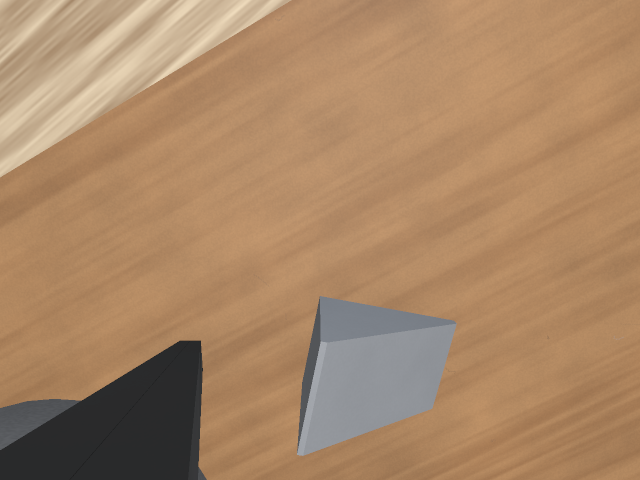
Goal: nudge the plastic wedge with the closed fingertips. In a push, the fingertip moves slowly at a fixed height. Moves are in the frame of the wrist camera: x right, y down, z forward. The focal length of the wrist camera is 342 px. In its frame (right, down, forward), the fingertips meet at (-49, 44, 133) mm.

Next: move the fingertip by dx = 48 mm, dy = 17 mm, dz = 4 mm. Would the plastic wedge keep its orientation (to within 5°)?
No.
